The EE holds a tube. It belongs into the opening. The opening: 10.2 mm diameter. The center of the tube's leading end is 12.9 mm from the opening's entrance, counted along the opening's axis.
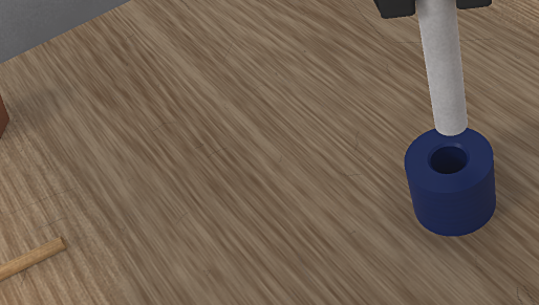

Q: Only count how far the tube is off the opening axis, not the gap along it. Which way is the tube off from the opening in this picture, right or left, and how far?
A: Right, 2.0 mm
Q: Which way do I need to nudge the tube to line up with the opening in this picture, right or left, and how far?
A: Left, 2.0 mm
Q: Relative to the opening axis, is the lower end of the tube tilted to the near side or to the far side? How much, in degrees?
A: 0°
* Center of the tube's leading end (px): (451, 123)
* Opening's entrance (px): (448, 157)
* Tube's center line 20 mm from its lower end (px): (443, 64)
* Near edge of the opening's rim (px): (450, 171)
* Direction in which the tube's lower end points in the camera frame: [0.10, 0.65, 0.75]
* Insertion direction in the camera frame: [0.10, 0.66, 0.75]
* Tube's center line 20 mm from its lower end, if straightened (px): (443, 63)
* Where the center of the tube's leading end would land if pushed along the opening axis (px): (455, 157)
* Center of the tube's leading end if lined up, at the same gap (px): (443, 124)
